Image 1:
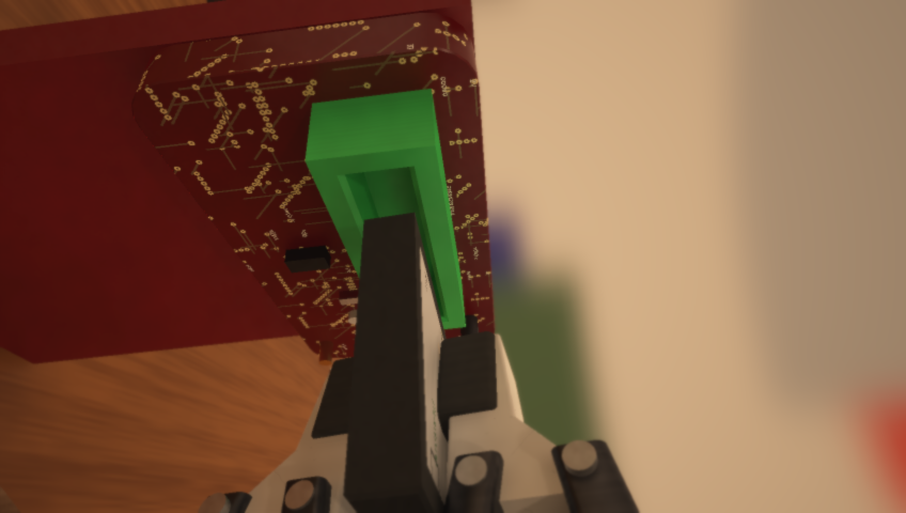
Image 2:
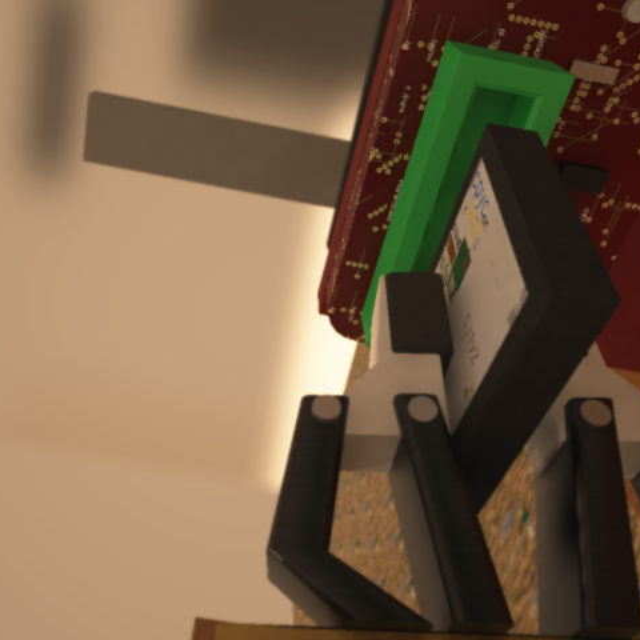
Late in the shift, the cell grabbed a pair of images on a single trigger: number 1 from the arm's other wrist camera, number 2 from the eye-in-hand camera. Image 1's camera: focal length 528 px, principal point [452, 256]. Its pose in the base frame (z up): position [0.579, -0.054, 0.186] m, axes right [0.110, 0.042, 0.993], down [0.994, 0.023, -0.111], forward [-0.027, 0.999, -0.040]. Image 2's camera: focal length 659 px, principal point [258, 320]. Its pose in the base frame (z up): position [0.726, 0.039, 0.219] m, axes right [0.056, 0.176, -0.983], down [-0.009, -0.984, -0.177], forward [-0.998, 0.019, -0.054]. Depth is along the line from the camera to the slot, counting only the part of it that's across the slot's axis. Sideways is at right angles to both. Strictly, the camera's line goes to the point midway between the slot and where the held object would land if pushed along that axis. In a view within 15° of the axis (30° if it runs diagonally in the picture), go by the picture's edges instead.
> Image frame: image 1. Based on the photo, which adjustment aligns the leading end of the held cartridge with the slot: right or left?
left
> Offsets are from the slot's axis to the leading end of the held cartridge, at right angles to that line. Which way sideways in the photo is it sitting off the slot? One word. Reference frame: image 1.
right
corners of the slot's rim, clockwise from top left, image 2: [479, 87], [537, 99], [441, 341], [393, 333]
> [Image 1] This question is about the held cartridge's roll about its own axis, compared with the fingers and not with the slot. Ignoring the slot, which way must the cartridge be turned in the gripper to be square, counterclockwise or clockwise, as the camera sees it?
It must be turned counterclockwise in the gripper.
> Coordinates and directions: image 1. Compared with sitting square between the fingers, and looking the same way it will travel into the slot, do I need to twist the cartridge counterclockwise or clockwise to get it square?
counterclockwise
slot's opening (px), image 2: [458, 228]
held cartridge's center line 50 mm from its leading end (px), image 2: [499, 437]
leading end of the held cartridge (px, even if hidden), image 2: [457, 253]
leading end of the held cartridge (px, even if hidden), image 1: [418, 311]
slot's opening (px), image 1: [404, 263]
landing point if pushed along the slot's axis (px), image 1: [416, 261]
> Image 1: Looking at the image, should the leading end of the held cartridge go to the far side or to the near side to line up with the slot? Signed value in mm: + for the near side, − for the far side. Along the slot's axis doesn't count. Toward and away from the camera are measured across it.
-0.8
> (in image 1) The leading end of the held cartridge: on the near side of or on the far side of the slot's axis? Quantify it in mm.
near side, 0.8 mm
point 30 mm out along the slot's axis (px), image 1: [406, 383]
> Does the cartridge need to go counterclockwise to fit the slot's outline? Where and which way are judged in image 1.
No
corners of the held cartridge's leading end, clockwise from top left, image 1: [368, 219], [411, 213], [453, 376], [422, 380]
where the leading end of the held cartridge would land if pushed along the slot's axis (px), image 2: [445, 227]
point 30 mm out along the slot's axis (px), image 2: [490, 291]
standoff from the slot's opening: 13.6 mm
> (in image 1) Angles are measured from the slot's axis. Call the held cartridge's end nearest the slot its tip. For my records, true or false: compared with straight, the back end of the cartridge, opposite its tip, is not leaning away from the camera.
True
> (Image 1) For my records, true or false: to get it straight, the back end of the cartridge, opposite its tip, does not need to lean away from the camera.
False
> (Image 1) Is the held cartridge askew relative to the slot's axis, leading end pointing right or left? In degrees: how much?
right, 1°
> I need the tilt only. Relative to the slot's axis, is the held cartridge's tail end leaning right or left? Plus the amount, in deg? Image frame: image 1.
left, 1°
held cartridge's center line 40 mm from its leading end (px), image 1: [423, 495]
